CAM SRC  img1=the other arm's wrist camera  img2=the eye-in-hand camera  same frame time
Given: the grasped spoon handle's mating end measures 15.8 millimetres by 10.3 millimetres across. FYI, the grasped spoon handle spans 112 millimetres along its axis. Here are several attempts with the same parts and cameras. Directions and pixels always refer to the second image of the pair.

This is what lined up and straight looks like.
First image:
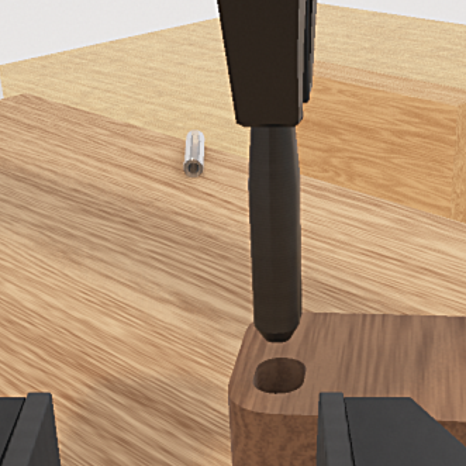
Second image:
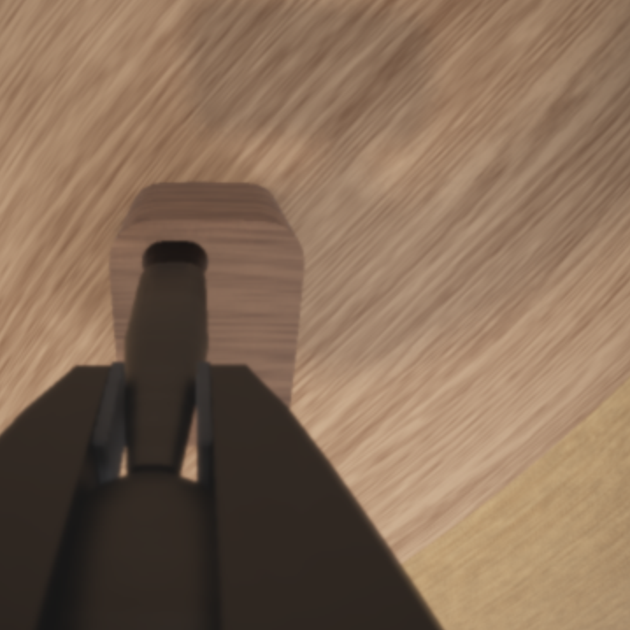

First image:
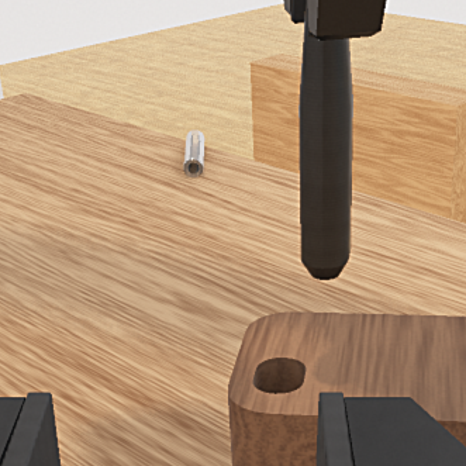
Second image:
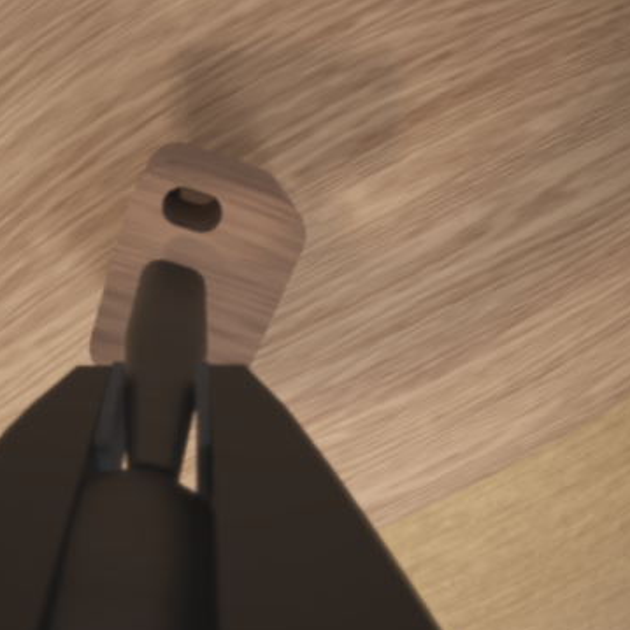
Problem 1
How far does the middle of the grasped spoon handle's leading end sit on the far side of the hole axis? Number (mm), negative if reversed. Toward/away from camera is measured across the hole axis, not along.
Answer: 10.3

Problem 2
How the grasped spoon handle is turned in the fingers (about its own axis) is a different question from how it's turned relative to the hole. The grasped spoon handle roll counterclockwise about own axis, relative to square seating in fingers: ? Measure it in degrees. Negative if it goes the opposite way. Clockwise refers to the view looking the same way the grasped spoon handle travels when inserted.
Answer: -19

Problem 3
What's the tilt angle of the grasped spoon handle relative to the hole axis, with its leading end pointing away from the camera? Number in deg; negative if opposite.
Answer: 0

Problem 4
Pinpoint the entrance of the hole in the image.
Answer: (192, 210)

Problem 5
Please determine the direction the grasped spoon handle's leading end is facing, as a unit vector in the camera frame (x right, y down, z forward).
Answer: [0.00, -0.56, 0.83]

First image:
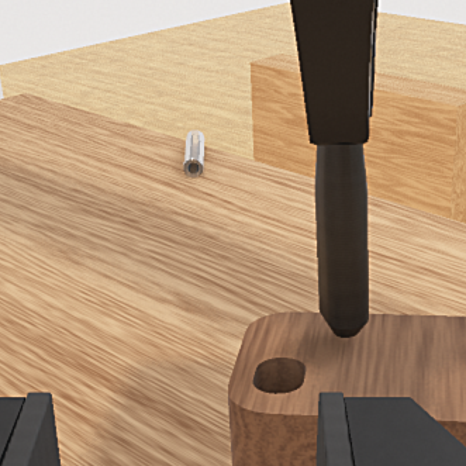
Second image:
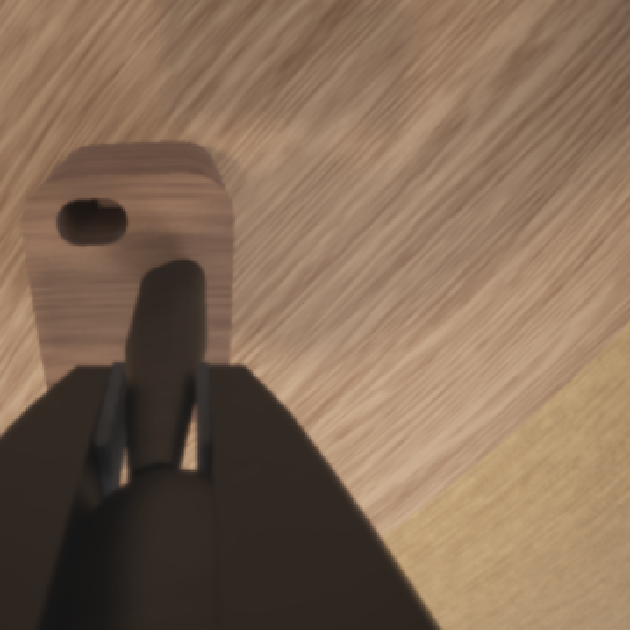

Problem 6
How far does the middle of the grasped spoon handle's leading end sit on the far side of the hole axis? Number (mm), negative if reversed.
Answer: 9.5

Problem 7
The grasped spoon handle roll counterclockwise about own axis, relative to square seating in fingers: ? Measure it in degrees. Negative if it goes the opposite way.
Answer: 22

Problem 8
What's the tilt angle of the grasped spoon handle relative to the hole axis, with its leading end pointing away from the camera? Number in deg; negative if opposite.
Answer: 1

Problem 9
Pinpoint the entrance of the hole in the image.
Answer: (91, 222)

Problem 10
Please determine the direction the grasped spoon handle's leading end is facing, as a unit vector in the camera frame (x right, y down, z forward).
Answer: [0.00, -0.56, 0.83]

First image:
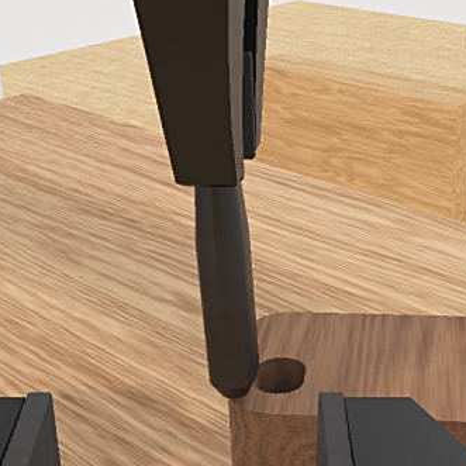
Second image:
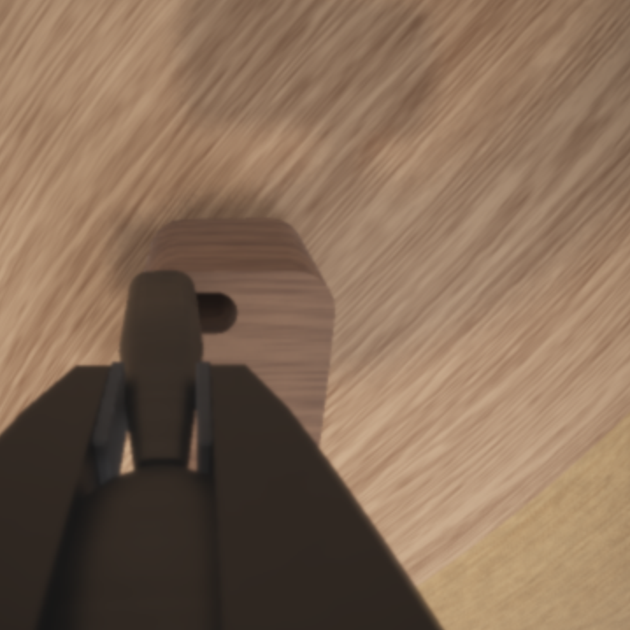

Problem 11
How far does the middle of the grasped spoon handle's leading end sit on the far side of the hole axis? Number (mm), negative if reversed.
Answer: -7.7

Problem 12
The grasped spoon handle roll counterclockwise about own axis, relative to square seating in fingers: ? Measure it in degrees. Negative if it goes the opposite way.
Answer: 0

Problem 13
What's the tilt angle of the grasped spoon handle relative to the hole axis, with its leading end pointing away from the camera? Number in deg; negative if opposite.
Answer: 3

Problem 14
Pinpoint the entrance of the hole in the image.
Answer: (203, 313)

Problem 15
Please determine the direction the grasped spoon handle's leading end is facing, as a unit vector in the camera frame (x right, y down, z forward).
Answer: [-0.05, -0.52, 0.85]
